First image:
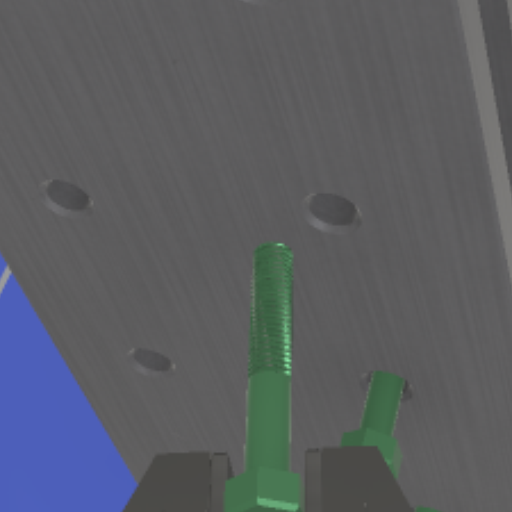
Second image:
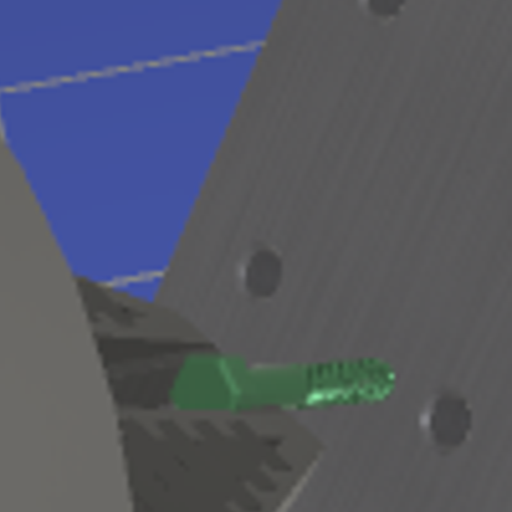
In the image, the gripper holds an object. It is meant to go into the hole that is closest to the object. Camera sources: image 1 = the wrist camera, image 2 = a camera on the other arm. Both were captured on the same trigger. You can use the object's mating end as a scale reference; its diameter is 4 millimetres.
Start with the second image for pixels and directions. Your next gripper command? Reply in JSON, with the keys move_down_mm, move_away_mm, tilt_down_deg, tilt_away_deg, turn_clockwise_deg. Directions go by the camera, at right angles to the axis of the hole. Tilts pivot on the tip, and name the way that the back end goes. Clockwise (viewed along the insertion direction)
{"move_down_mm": 3.0, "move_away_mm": -3.1, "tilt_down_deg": -6, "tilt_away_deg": 13, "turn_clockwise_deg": 0}
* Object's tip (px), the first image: (273, 253)
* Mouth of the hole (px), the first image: (331, 213)
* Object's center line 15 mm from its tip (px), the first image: (269, 387)
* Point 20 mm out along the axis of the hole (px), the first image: (279, 385)
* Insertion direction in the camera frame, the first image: [0.24, -0.67, 0.70]
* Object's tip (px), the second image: (377, 379)
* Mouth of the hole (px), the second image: (446, 420)
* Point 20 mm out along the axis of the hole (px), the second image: (292, 403)
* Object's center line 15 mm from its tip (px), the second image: (288, 387)
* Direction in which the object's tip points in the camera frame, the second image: [0.45, -0.03, 0.89]
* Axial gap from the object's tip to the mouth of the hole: 7 mm
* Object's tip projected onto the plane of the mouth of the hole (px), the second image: (425, 385)
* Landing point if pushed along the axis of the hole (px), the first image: (290, 202)
